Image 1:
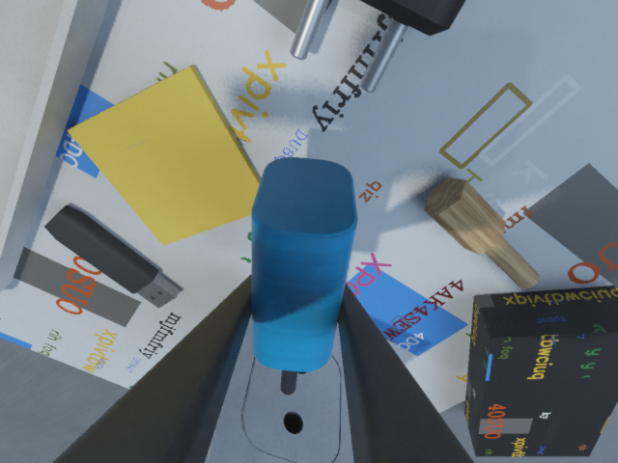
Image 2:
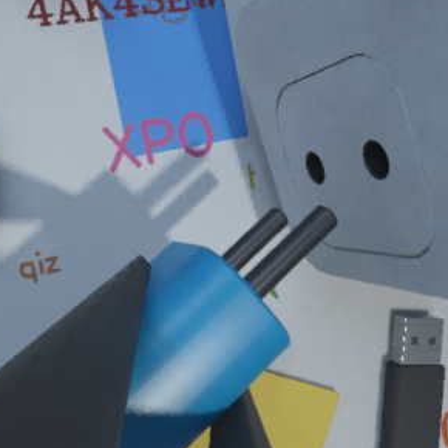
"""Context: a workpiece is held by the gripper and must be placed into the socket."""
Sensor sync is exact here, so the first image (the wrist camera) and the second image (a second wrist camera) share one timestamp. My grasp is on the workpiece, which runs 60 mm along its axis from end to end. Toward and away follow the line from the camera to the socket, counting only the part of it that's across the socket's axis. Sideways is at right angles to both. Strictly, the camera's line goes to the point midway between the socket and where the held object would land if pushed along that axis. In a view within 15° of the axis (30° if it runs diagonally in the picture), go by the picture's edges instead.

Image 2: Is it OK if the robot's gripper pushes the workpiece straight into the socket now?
No. Tilt the workpiece's rear end 22° toward the top of the picture and 5° to the near side, pivoting on its tip. Move the workpiece 5.5 mm toward the top of the picture and 5.6 mm to the near side. Then guide it straight in.
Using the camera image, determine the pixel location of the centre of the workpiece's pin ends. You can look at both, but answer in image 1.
[290, 360]
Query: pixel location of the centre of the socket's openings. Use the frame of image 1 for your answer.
[297, 391]
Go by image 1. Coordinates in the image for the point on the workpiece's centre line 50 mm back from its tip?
[303, 227]
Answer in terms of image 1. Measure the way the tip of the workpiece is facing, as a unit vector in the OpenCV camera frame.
[-0.09, 0.81, 0.58]
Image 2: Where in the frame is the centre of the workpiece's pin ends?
[303, 214]
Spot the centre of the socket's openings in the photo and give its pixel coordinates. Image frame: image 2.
[342, 164]
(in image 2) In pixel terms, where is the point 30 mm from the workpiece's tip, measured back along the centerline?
[176, 336]
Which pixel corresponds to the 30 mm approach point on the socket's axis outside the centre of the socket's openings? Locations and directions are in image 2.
[177, 224]
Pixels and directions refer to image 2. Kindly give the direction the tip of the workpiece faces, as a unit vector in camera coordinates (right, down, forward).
[0.72, -0.67, 0.18]
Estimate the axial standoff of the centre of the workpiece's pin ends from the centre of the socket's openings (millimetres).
7.2 mm
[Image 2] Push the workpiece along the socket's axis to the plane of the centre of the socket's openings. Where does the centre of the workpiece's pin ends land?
[338, 200]
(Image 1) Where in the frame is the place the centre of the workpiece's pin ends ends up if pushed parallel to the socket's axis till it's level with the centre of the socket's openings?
[280, 371]
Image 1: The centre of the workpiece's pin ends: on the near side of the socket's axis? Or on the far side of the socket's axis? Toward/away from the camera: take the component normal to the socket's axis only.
Far side
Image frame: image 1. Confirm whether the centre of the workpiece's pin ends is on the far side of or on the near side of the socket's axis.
Far side
